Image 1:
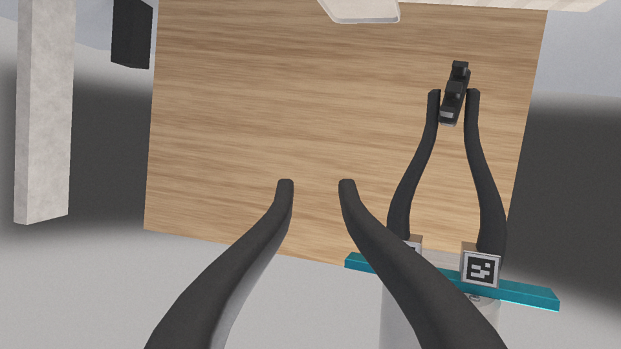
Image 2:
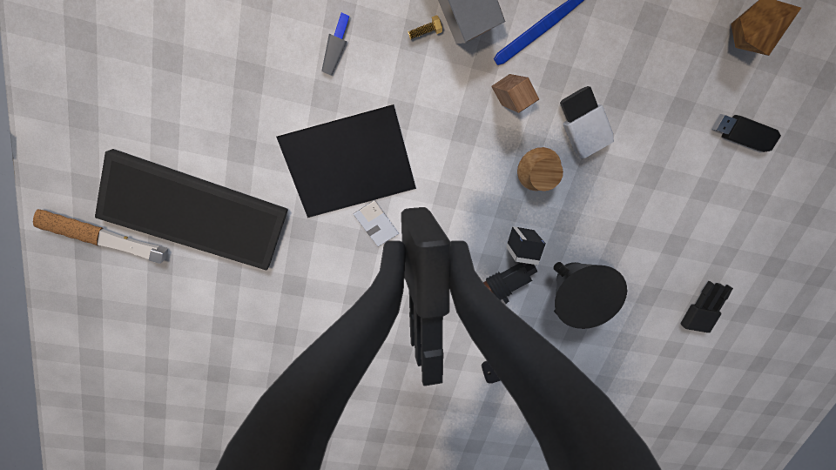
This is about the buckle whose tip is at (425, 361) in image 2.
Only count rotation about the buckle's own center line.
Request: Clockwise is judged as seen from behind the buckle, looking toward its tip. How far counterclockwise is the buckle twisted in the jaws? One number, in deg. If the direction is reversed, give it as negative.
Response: 11
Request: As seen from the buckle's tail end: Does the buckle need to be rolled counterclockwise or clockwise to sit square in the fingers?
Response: clockwise
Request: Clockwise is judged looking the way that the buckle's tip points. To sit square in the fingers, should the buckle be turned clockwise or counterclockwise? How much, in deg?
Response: clockwise, 11°
